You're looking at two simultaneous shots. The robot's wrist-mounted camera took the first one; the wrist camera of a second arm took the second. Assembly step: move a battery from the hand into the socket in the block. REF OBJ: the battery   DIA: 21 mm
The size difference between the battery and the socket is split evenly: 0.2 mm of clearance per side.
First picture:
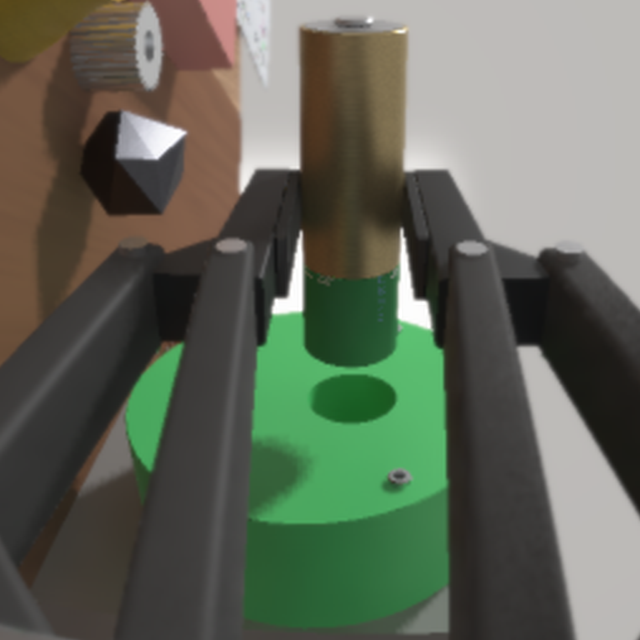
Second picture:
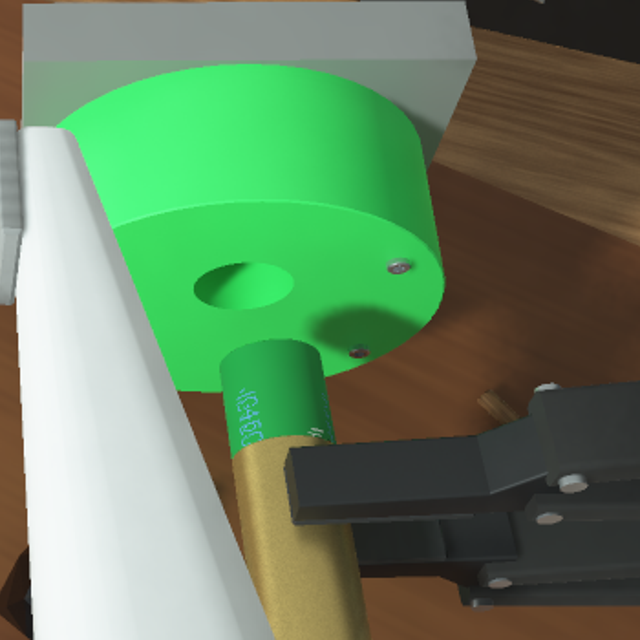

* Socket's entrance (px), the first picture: (352, 397)
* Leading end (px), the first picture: (350, 342)
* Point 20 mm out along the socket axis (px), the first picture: (350, 325)
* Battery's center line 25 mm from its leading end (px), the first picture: (351, 241)
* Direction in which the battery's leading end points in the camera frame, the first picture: [0.00, 0.95, 0.30]
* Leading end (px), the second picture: (269, 361)
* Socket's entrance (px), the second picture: (243, 286)
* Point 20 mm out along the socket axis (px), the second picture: (251, 371)
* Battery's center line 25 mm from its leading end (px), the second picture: (287, 472)
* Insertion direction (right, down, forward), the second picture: [0.02, -0.85, 0.53]
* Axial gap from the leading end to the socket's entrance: 17.8 mm
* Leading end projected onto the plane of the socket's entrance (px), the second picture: (261, 286)
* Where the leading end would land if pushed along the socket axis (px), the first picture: (351, 406)

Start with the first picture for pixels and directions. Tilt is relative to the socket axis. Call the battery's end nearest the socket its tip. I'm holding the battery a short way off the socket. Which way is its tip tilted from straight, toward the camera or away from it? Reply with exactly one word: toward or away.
away

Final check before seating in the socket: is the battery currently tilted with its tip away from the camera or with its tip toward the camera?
It is tilted with its tip 3° away from the camera.

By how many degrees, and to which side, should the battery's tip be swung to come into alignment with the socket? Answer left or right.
2 degrees, right

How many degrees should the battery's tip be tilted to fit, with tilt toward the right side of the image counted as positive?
2°

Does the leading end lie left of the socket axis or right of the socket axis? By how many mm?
0.2 mm left

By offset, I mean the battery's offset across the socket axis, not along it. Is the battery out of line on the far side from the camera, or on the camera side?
On the camera side, 4.0 mm.

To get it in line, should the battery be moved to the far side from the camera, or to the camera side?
To the far side from the camera, 4.0 mm.

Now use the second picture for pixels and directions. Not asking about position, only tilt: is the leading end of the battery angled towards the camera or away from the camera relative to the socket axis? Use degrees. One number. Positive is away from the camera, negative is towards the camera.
1

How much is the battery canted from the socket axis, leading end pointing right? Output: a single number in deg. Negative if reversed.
-3
